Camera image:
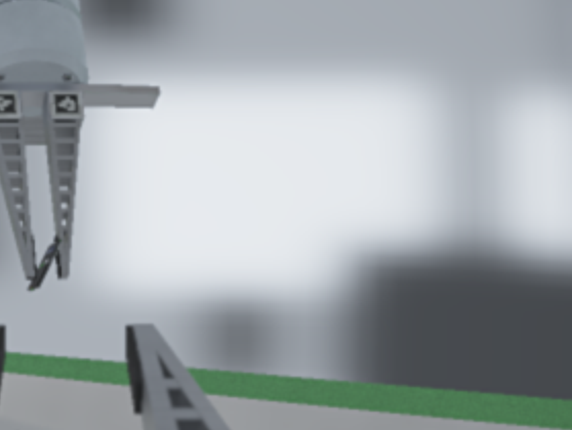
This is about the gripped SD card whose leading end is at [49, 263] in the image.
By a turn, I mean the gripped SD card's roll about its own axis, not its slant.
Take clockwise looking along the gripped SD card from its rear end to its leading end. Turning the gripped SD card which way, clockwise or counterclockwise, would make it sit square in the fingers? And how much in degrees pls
29° clockwise
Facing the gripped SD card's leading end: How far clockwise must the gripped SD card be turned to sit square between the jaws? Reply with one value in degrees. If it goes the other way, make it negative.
-29
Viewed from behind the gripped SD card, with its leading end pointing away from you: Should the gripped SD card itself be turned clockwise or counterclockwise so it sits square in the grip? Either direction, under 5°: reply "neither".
clockwise
